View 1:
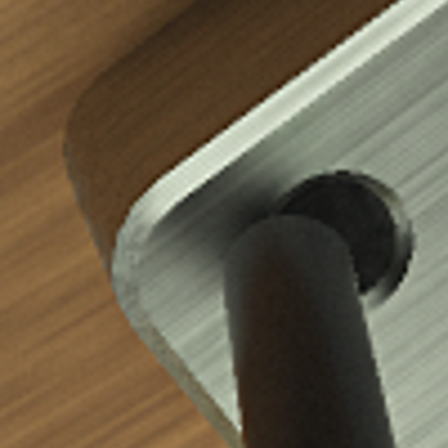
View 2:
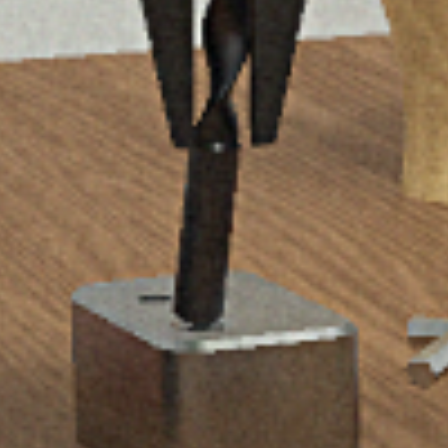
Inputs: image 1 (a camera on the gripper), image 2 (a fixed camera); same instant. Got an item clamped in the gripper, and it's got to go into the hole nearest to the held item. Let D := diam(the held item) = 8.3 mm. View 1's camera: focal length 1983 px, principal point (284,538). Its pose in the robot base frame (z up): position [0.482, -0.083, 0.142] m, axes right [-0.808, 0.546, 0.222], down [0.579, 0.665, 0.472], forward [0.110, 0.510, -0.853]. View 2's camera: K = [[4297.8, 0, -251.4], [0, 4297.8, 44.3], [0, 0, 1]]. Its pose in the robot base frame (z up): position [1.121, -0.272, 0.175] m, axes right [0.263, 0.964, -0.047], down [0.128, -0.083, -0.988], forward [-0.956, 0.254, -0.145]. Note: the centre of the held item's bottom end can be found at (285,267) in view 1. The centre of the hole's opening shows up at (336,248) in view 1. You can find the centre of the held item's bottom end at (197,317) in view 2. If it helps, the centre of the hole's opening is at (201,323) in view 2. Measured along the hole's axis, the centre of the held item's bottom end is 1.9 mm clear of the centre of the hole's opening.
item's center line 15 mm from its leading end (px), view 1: (310,400)
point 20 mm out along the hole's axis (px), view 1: (424,374)
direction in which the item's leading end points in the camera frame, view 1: [-0.09, -0.61, 0.78]
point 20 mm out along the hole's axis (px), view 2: (197,202)
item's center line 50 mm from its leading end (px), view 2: (227,21)
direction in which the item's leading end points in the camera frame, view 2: [-0.06, 0.95, 0.31]
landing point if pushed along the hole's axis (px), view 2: (197,328)
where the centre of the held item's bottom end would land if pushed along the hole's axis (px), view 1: (279,256)
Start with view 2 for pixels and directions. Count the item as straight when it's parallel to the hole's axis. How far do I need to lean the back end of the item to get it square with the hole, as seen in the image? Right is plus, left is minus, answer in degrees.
-7°
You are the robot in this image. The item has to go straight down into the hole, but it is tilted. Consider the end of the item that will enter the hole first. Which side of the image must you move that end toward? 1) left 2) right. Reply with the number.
2
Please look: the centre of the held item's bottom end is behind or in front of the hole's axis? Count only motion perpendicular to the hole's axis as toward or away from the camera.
in front
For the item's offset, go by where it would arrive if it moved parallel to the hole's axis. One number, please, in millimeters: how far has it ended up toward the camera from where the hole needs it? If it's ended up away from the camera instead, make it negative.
+3.7 mm
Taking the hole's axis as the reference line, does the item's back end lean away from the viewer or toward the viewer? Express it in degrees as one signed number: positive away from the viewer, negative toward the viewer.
-9
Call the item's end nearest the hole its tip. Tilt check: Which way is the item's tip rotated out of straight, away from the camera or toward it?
The tip is rotated 9° away from the camera.
